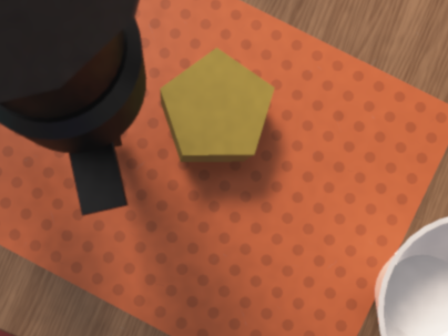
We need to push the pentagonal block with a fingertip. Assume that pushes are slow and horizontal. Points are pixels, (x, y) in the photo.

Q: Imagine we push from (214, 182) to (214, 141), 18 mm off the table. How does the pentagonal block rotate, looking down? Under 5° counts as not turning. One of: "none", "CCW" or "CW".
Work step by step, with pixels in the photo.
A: In the photo, it goes mostly up.
The center of mass is at (214, 113).
The push's line passes through the center of mass.
Pushing up, through the center of mass, slides it with almost no turn.
Answer: none
